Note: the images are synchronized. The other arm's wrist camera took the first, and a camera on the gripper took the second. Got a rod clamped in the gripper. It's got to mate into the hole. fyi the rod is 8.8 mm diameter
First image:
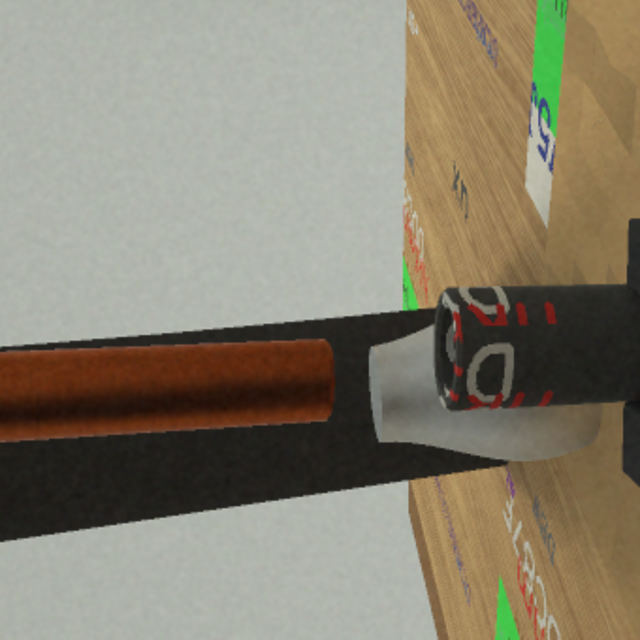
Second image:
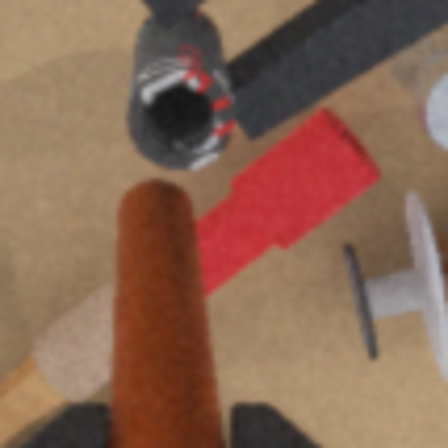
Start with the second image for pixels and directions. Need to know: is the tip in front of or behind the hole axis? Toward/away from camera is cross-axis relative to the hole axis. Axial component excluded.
behind

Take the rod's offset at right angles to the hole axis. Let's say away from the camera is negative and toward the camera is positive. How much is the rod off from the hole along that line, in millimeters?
-7 mm

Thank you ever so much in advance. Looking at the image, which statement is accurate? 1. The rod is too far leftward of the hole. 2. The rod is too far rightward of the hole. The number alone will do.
1

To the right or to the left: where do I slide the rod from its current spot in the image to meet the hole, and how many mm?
To the right, 3 mm

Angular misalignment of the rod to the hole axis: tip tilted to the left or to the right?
left

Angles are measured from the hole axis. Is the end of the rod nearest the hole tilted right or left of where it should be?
left

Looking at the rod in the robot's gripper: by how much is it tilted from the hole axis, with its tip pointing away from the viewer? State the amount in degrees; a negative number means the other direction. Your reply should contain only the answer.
1
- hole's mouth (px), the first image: (445, 349)
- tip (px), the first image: (328, 379)
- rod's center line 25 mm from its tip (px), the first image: (79, 392)
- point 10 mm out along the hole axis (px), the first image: (350, 352)
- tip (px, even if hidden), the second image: (155, 213)
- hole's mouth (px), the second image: (180, 121)
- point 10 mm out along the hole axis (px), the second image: (181, 150)
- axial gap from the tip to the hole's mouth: 11 mm
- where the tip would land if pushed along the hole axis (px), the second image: (157, 176)
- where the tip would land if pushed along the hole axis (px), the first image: (431, 375)
